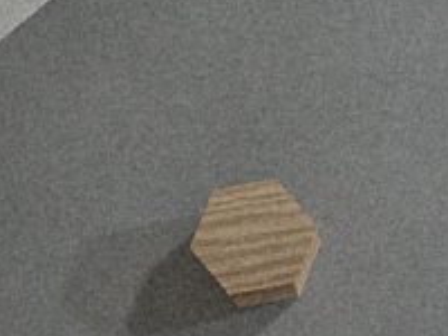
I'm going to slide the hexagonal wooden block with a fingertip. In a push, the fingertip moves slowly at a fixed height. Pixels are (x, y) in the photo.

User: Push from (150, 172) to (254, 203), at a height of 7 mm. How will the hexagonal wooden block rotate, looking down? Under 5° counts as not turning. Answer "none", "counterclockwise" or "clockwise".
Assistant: clockwise
